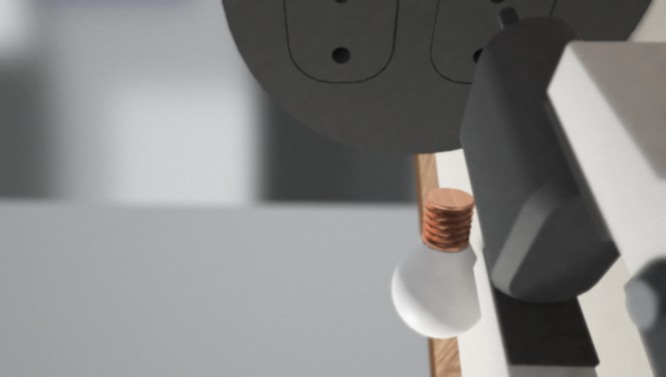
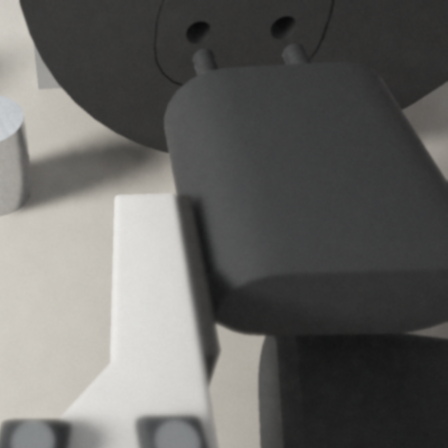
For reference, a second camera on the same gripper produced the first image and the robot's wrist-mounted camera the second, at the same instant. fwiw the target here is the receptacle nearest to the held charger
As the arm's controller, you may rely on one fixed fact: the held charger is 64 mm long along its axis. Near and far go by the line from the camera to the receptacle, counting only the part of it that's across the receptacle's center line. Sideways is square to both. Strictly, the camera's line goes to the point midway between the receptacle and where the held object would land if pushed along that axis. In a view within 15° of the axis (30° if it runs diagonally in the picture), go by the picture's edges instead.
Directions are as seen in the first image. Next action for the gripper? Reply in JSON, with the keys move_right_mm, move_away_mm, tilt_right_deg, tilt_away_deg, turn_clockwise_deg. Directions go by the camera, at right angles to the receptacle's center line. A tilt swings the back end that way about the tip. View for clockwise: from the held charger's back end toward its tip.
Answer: {"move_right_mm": 0.4, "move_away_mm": -0.4, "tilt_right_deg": 0, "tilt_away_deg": 0, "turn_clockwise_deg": 0}
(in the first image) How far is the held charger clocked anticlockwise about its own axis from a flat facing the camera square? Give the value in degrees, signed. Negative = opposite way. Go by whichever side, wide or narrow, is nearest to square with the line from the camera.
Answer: -30
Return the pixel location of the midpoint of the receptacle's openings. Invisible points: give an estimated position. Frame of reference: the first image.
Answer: (490, 26)
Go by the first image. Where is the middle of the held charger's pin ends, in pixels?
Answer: (496, 48)
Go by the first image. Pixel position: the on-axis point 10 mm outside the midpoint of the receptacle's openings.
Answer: (498, 46)
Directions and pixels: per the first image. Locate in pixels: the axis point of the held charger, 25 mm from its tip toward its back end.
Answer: (519, 108)
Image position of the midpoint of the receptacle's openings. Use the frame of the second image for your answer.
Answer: (240, 30)
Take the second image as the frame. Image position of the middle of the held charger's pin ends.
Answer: (247, 53)
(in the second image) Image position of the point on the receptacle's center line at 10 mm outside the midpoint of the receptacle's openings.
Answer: (250, 54)
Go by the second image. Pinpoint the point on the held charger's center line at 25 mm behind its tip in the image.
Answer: (275, 127)
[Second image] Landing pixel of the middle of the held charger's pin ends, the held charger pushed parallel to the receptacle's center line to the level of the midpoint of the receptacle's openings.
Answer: (238, 29)
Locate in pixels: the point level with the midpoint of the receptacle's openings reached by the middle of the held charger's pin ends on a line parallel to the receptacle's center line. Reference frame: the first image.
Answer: (489, 28)
